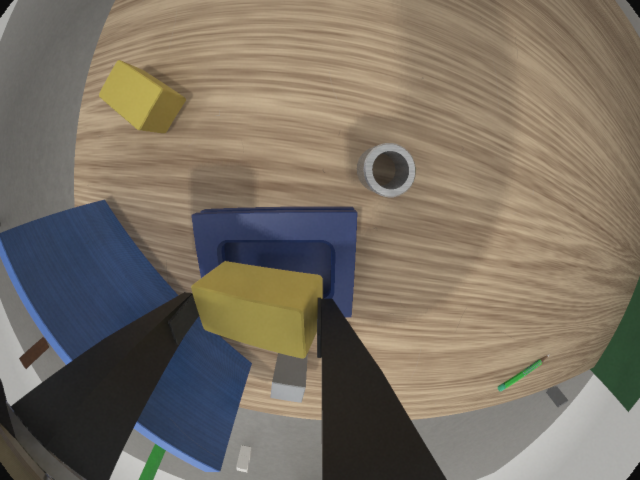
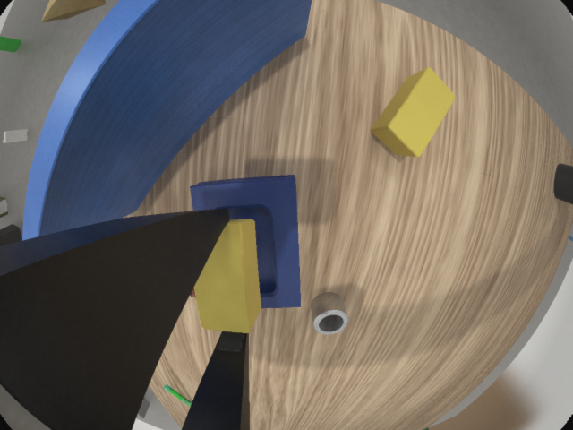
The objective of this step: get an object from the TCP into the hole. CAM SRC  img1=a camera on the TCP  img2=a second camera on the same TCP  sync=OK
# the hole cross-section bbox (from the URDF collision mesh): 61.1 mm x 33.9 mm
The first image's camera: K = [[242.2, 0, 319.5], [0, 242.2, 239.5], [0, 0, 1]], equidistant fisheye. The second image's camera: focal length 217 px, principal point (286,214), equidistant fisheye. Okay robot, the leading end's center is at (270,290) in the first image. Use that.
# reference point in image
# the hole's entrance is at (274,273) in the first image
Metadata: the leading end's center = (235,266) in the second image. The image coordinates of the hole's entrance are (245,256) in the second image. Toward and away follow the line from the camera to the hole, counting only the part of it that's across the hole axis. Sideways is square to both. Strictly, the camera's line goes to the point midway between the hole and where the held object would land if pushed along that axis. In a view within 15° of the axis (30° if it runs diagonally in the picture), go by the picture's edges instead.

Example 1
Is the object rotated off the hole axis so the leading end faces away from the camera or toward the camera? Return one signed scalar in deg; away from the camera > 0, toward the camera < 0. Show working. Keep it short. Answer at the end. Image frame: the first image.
Leading end at (270,290)
20 mm back along its center line: (251,313)
If it were straight, that would be at (262,312)
The difference has a component of 5.9 px away from the camera
At about 1.8 px/mm, that's 5.9 / 1.8 = 3.3 mm
Its rear end leans asin(3.3 / 20) = 9° that way, so its leading end points toward the camera
Answer: -9
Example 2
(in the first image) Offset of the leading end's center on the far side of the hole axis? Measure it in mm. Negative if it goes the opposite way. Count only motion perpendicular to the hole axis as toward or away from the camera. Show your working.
The first image: leading end at (270,290), hole at (274,273)
The second image: leading end at (235,266), hole at (245,256)
Let g be the gap along the axis, d the offset away from the first image's camera, and s the offset to the right in the first image
s ≈ 1.4 mm
In the first image it looks 8.9 mm out along the axis: 0.45 g + 0.89 d - 0.01 s = 8.9
In the second image it looks -3.4 mm across the axis (right is positive): -1.0 d + 0.03 s = -3.4
Solving: g = 13.0 mm, d = 3.4 mm
Answer: 3.4
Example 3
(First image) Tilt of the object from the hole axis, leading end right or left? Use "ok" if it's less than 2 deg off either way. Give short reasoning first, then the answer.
Leading end at (270,290)
20 mm back along its center line: (251,313)
If it were straight, that would be at (262,312)
The difference has a component of 10.3 px left
At about 2.31 px/mm, that's 10.3 / 2.31 = 4.5 mm
Its rear end leans asin(4.5 / 20) = 13° that way, so its leading end points right
Answer: Right
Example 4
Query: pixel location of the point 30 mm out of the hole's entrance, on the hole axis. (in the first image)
(263,302)
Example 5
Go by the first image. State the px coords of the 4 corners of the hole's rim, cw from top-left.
(218,243), (331,243), (330,300), (227,297)
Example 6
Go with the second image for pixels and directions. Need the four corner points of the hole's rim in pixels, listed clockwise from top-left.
(211,210), (268,207), (276,294), (228,295)
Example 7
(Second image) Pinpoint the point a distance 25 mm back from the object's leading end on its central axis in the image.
(219,280)
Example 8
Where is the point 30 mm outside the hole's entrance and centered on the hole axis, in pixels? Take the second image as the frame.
(235,284)
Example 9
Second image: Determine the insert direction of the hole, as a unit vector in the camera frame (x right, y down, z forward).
[0.00, -0.29, 0.96]
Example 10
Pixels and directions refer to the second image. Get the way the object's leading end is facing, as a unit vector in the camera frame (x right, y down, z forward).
[0.08, -0.03, 1.00]
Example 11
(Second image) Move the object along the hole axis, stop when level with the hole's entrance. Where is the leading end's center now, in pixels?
(239,256)
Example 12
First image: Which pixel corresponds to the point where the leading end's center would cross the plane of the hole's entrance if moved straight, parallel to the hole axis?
(275,279)
